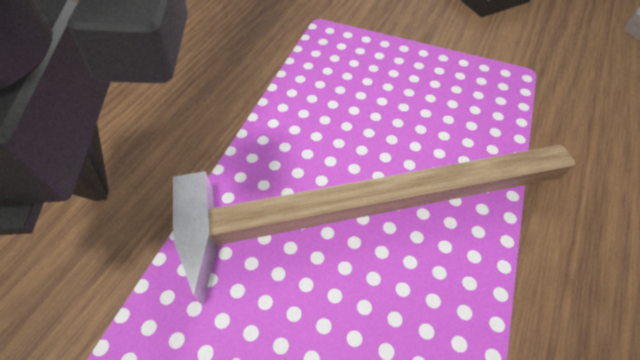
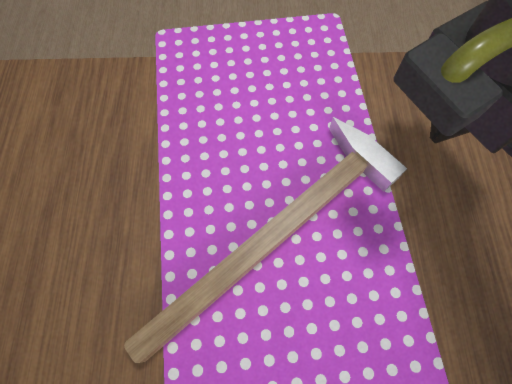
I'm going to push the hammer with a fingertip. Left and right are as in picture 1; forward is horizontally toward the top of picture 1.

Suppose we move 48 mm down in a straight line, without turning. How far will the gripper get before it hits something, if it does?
About 18 mm
